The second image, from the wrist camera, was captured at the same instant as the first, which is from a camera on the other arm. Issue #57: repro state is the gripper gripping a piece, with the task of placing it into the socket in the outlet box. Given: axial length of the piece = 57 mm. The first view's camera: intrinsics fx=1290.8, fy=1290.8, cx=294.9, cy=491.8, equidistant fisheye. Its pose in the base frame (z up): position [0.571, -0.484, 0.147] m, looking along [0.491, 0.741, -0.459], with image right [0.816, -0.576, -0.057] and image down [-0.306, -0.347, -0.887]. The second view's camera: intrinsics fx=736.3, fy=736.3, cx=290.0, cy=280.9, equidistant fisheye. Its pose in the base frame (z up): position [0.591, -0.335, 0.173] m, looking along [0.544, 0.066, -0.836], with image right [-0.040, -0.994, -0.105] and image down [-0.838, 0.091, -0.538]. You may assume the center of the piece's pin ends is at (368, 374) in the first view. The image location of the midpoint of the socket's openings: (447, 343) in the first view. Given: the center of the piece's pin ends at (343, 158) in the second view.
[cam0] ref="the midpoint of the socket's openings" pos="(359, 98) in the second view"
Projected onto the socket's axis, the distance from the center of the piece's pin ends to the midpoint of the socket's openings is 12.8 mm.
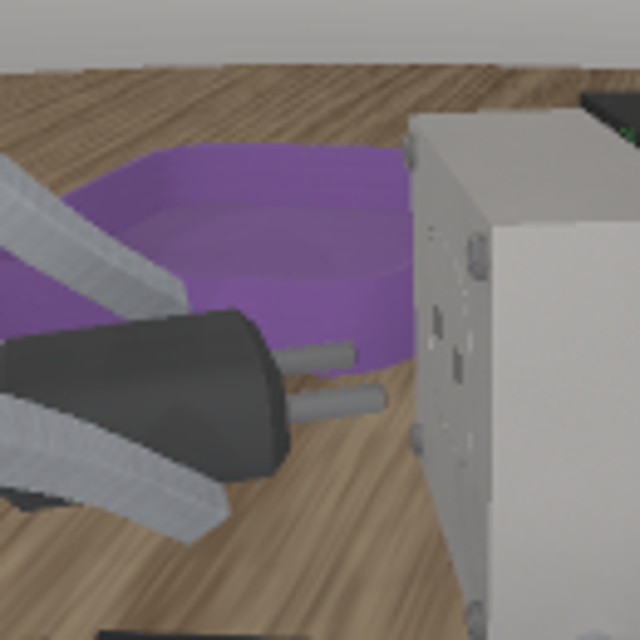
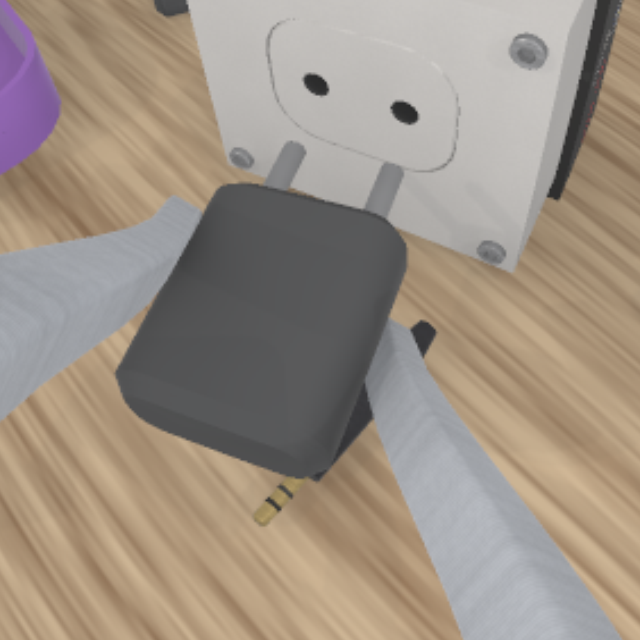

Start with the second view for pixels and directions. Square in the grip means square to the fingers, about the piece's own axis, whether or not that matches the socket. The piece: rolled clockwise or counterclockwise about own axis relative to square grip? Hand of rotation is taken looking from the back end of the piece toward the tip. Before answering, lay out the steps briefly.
Across its tip, its midline runs from (285, 145) to (404, 172)
Square in the fingers, that would run from (289, 125) to (396, 190)
So it's rolled about 29° counterclockwise
Answer: counterclockwise

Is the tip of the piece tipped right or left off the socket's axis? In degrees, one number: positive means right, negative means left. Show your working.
Tip at (343, 158)
50 mm back along its center line: (231, 396)
If it were straight, that would be at (193, 380)
The difference has a component of 40.1 px right
At about 6.53 px/mm, that's 40.1 / 6.53 = 6.1 mm
Its back end leans asin(6.1 / 50) = 7° that way, so its tip points left
Answer: -7

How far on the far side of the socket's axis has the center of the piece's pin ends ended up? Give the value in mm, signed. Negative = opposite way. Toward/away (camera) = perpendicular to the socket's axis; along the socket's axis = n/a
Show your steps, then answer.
The second view: tip at (343, 158), socket at (359, 98)
The first view: tip at (368, 374), socket at (447, 343)
Let g be the gap along the axis, d the offset away from the second view's camera, and s the offset to the right in the second view
s ≈ 4.1 mm
In the second view it looks 10.7 mm out along the axis: 0.77 g + 0.64 d - 0.01 s = 10.7
In the first view it looks 12.4 mm out along the axis: 0.99 g + 0.11 d - 0.1 s = 12.4
Solving: g = 12.8 mm, d = 1.4 mm
Answer: 1.4

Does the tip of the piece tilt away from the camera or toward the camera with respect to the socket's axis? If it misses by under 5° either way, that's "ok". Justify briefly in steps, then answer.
If it were straight, the piece would be seen about 55° from end-on
It's seen about 52° from end-on
Its back end leans 55 - 52 = 3° toward the camera, so its tip points away from the camera
Answer: ok

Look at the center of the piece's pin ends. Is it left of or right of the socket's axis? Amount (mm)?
right, 4.1 mm

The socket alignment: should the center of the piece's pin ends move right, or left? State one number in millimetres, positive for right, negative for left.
-4.1
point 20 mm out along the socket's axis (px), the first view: (319, 352)
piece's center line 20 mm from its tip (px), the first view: (239, 390)
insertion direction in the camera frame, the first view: [1.00, -0.07, 0.02]
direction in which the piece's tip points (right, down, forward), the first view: [0.98, -0.14, 0.14]
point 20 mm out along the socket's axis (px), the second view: (309, 168)
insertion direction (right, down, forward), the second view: [0.49, -0.76, 0.43]
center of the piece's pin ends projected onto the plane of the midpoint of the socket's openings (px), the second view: (374, 113)
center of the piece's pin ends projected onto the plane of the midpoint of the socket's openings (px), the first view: (450, 368)

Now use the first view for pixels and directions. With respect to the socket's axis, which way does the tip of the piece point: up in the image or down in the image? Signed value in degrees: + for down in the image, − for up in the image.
-3

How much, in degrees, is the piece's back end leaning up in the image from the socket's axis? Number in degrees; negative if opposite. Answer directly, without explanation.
-3
